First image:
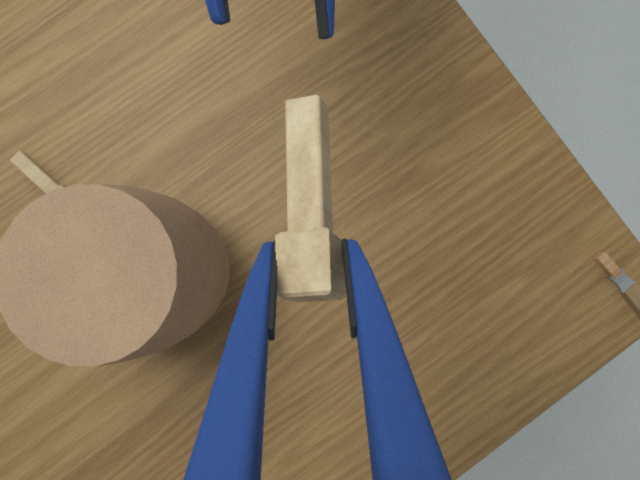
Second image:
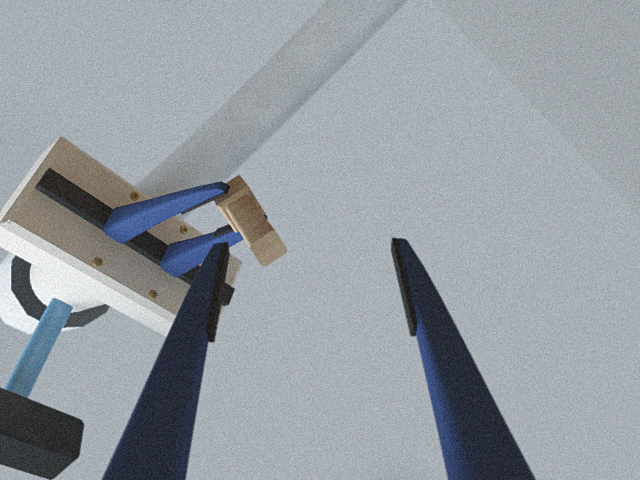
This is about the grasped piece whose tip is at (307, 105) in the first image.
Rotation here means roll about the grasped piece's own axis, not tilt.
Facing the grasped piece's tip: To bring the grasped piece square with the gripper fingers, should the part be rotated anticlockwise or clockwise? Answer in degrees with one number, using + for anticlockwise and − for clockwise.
18.1

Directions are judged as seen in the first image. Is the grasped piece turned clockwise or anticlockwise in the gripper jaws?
Anticlockwise

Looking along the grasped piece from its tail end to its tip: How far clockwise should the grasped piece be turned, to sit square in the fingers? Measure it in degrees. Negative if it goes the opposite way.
18.1

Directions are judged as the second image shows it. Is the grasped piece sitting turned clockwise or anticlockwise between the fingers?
Clockwise
